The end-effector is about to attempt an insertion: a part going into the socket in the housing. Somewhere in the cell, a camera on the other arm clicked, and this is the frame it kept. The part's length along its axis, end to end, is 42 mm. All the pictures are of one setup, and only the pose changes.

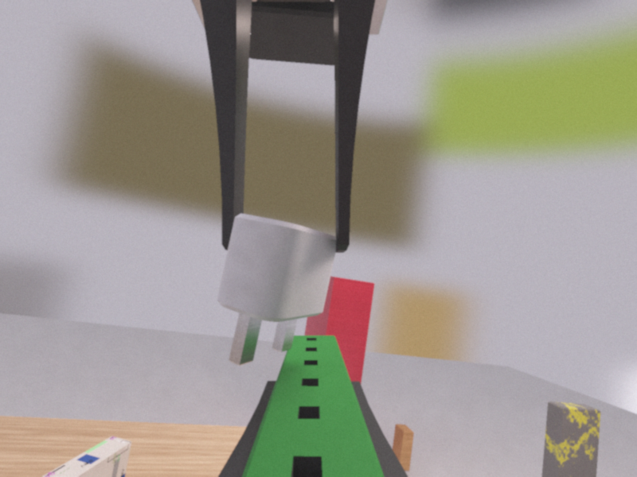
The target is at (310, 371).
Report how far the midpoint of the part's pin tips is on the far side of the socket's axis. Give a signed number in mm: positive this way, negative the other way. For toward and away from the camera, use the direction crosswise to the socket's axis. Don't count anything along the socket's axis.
3

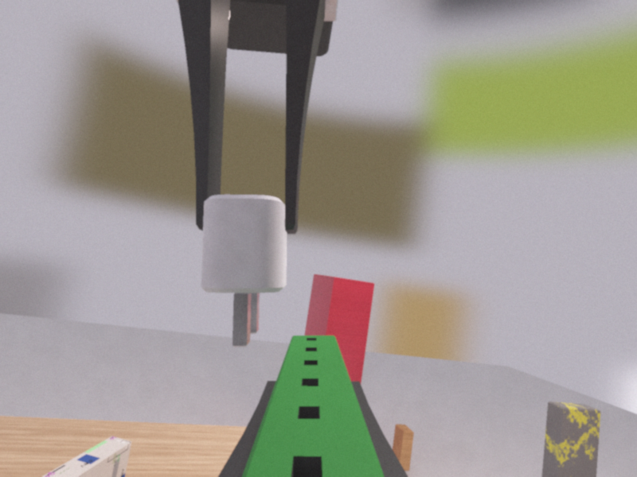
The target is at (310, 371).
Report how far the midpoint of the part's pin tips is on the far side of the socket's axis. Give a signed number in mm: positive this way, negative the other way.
3
